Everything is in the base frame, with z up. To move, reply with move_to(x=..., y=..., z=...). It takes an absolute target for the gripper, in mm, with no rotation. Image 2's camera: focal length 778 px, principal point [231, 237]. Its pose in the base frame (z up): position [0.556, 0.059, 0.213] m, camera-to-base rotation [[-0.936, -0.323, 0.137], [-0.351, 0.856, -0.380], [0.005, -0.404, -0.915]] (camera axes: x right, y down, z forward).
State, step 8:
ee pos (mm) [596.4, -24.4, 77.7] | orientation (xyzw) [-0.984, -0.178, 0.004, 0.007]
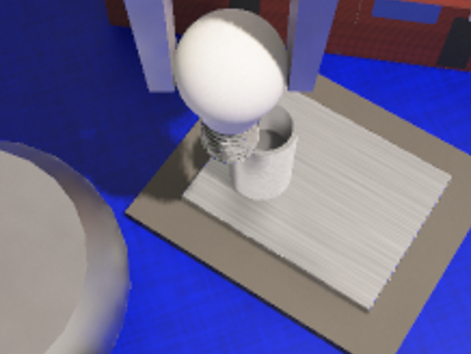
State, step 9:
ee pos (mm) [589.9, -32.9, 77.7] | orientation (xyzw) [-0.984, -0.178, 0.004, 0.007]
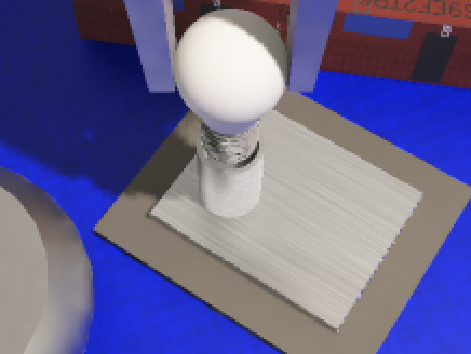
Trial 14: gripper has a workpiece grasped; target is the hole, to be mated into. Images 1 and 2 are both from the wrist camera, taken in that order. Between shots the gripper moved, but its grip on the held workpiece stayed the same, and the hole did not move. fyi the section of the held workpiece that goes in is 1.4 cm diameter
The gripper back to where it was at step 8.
move_to(x=596.4, y=-24.4, z=77.7)
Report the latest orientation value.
[-0.984, -0.178, 0.004, 0.007]
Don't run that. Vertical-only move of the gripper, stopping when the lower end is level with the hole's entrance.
move_to(x=589.9, y=-32.9, z=62.1)
